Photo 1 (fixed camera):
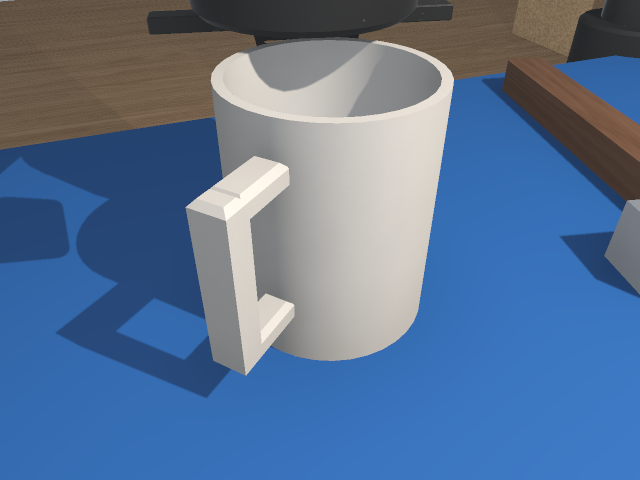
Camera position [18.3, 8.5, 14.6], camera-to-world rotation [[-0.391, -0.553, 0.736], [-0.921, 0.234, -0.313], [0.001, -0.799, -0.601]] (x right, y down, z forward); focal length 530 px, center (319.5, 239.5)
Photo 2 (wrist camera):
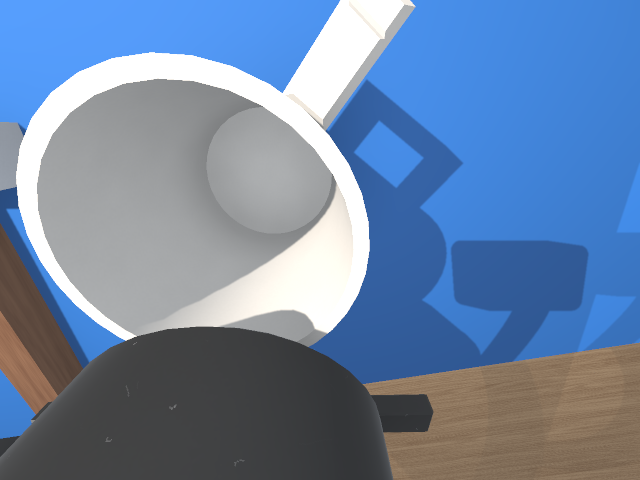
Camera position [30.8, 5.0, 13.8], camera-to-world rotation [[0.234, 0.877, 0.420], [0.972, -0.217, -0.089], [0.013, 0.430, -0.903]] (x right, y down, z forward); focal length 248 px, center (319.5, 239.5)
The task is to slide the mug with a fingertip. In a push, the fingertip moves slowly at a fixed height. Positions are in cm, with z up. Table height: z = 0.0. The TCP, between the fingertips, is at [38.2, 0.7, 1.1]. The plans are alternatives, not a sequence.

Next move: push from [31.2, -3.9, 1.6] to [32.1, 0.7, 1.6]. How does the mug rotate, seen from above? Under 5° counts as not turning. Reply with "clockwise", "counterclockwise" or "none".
none

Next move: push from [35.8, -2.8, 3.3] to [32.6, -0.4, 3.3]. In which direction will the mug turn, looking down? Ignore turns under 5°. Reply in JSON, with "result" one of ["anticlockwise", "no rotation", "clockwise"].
{"result": "clockwise"}

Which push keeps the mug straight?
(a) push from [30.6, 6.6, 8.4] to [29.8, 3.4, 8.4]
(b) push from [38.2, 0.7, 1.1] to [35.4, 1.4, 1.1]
(b)

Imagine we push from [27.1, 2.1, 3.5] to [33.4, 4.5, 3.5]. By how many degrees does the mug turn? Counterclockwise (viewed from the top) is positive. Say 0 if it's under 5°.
-29
